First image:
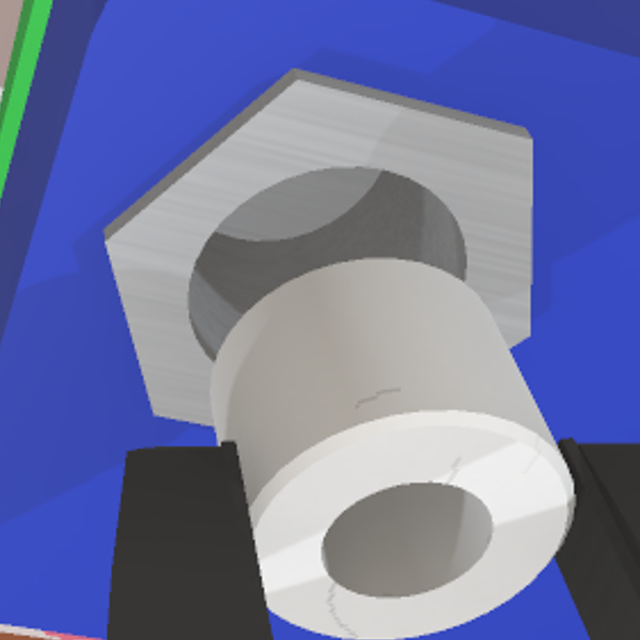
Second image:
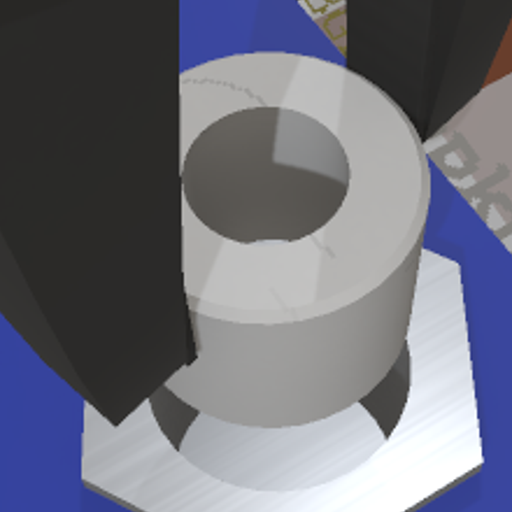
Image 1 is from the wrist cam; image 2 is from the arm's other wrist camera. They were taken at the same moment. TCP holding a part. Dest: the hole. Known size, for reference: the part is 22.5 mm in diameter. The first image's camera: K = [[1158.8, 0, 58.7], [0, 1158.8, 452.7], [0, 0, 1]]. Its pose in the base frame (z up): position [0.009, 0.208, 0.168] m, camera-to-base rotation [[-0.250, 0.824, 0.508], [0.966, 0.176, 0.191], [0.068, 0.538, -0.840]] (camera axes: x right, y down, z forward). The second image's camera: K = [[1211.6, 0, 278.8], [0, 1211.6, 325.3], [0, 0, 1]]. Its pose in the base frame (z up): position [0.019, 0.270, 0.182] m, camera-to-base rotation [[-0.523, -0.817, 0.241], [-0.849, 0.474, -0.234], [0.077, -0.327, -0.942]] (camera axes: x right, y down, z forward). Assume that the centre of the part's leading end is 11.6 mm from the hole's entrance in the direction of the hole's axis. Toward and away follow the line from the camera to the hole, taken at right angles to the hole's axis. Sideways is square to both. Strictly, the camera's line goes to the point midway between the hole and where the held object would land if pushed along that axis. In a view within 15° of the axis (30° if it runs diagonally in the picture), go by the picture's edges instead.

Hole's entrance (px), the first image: [325, 290]
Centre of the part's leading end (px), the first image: [352, 379]
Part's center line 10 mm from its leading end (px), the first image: [381, 466]
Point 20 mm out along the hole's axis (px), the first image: [376, 448]
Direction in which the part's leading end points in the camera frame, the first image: [-0.02, -0.68, 0.73]
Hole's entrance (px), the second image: [278, 366]
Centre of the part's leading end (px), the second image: [271, 299]
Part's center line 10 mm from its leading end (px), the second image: [268, 233]
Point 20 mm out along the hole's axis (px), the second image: [271, 246]
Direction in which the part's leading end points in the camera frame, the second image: [0.02, 0.47, 0.88]
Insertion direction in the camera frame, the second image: [0.02, 0.48, 0.88]
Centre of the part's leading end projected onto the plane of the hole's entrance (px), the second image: [275, 364]
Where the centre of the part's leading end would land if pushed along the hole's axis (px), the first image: [325, 293]
